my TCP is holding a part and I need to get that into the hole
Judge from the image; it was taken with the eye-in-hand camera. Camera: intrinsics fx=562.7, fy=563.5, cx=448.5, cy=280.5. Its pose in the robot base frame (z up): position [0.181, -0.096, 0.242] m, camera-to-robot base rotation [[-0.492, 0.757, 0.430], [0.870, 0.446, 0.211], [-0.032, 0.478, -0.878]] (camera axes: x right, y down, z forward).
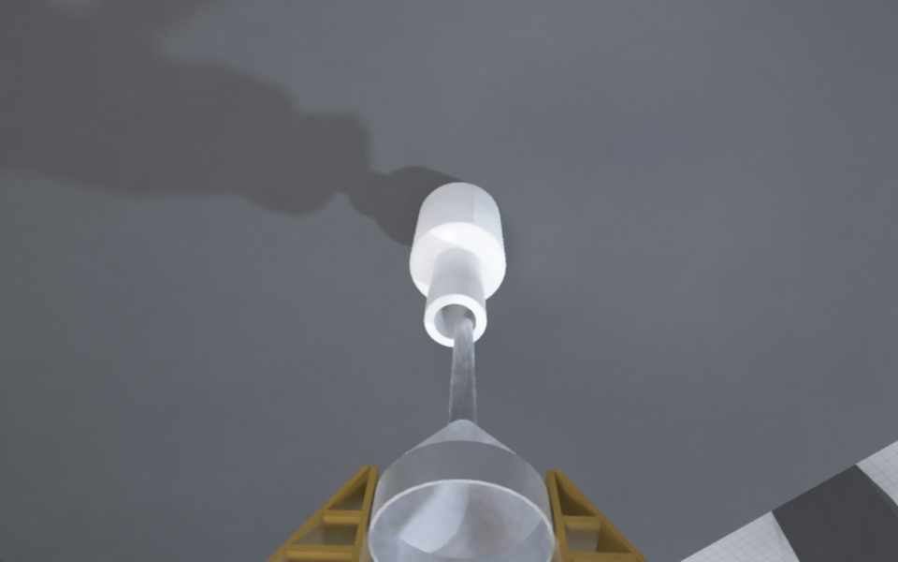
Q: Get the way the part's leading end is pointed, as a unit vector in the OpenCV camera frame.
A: [0.03, -0.48, 0.88]

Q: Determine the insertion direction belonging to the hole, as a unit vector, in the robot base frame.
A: [0.00, 0.00, -1.00]

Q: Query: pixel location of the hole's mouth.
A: x=455, y=321

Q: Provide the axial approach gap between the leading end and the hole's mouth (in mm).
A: 1 mm

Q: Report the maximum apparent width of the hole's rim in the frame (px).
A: 43 px

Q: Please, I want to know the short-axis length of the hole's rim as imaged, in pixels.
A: 36 px

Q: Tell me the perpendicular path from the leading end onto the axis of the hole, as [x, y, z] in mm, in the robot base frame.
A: [0.7, -2.9, 0.0]

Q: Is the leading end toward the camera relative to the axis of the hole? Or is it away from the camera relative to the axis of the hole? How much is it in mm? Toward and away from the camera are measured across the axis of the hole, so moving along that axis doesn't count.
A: away, 1 mm

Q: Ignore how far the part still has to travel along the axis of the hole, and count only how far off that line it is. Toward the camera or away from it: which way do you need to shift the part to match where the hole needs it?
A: Toward

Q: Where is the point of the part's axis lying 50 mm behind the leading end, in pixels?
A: x=462, y=433

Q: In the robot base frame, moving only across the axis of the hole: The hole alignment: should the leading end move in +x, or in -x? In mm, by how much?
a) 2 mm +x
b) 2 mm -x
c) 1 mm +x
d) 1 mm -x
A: c

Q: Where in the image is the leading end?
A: x=463, y=324

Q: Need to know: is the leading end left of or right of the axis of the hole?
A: right

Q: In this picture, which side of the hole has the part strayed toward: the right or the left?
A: It has strayed toward the right.
